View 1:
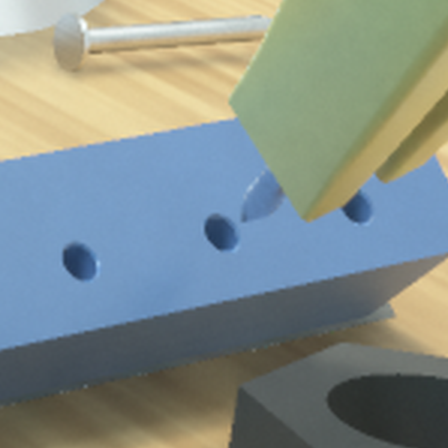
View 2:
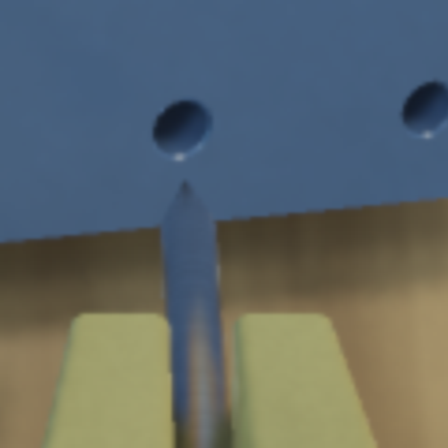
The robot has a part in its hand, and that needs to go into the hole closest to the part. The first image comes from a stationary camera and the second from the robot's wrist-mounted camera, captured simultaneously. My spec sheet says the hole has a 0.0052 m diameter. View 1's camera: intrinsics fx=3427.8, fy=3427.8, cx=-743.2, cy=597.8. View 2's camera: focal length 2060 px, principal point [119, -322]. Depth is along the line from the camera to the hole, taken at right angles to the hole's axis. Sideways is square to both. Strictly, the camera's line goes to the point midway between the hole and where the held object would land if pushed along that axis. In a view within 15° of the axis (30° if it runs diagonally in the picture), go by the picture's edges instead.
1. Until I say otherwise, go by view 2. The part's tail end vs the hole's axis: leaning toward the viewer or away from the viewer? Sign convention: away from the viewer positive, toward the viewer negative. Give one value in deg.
-13
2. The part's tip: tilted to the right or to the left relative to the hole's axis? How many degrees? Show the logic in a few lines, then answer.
Tip at [185, 183]
30 mm back along its center line: [199, 412]
If it were straight, that would be at [357, 395]
The difference has a component of 131.8 px to the left
At about 14.45 px/mm, that's 131.8 / 14.45 = 9.1 mm
Its tail end leans asin(9.1 / 30) = 18° that way, so its tip points to the right
=> 18° right
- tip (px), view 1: [244, 220]
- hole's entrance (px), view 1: [222, 233]
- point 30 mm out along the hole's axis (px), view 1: [367, 116]
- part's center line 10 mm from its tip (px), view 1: [268, 191]
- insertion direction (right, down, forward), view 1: [-0.37, 0.39, 0.84]
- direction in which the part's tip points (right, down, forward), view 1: [-0.03, 0.25, 0.97]
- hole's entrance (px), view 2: [182, 129]
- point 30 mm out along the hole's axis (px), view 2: [345, 322]
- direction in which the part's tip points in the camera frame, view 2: [0.00, -0.30, 0.96]
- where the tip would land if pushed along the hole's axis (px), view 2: [155, 145]
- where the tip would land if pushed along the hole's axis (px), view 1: [213, 244]
